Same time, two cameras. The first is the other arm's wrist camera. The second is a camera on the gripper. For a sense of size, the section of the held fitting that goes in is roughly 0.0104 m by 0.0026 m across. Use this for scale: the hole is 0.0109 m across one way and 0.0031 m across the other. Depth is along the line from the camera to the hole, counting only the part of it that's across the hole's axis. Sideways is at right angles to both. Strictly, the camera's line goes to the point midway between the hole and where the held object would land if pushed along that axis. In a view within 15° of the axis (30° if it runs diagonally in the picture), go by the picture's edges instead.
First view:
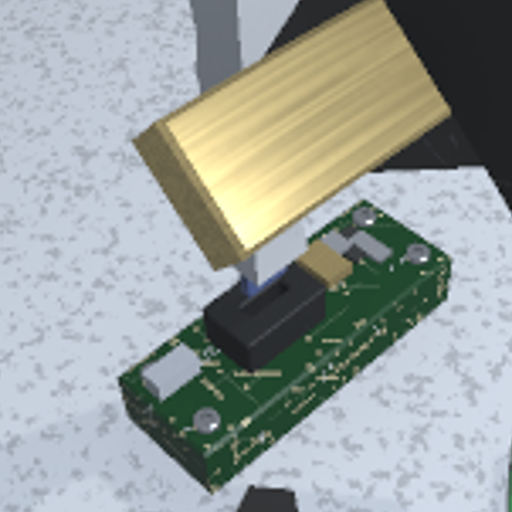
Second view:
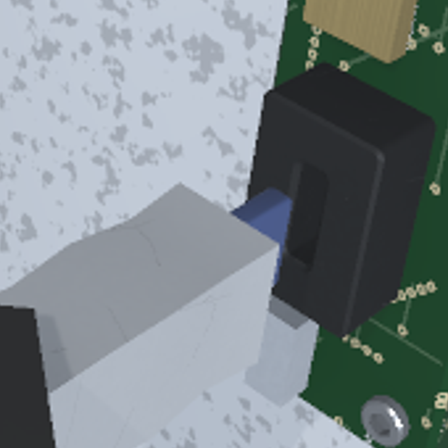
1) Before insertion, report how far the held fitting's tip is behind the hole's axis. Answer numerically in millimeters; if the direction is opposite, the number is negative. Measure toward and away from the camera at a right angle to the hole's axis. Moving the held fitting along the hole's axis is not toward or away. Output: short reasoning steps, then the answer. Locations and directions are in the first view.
The first view: leading end at [264, 281], hole at [264, 297]
The second view: leading end at [274, 236], hole at [303, 216]
Let g be the gap along the axis, d the offset away from the first view's camera, and s the offset to the right in the first view
s ≈ 0.2 mm
In the first view it looks 3.1 mm out along the axis: 0.65 g + 0.76 d = 3.1
In the second view it looks 0.1 mm across the axis (down is positive): -1.0 d + 0.07 s = 0.1
Solving: g = 4.9 mm, d = -0.1 mm
Answer: -0.1
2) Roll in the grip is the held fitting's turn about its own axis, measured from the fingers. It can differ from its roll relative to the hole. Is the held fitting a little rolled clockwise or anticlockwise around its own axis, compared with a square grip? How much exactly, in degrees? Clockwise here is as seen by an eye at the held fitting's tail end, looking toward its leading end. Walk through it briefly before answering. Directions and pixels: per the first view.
Across its leading end, its midline runs from [245, 294] to [282, 267]
Square in the fingers, that would run from [245, 294] to [282, 267]
So it's rolled about 0°
Answer: 0 degrees
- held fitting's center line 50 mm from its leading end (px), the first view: [250, 76]
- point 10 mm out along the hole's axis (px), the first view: [261, 263]
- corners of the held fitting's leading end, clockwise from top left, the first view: [241, 291], [277, 264], [286, 271], [249, 298]
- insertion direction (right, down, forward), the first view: [-0.01, 0.65, 0.76]
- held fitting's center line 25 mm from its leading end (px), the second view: [91, 352]
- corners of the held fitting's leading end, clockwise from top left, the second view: [271, 186], [292, 199], [276, 284], [256, 271]
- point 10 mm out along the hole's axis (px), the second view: [238, 257]
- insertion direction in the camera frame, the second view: [0.67, -0.23, 0.71]
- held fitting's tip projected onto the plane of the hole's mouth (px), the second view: [304, 216]
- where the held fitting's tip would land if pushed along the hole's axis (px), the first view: [265, 297]
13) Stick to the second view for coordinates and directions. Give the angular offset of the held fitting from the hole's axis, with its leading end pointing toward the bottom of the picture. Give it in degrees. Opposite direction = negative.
0
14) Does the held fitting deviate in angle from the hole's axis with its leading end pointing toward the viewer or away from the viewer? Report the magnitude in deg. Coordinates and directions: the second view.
0 degrees
